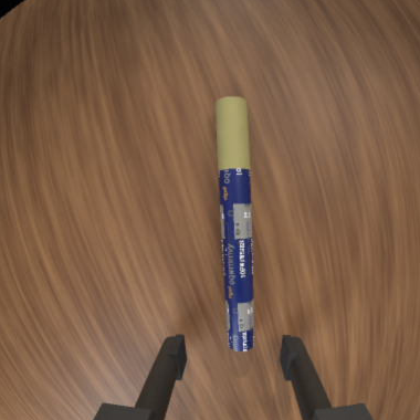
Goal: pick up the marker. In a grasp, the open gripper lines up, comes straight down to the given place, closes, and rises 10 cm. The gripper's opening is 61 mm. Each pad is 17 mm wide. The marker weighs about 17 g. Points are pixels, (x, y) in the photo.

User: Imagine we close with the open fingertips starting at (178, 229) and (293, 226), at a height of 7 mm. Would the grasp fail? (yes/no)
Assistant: no
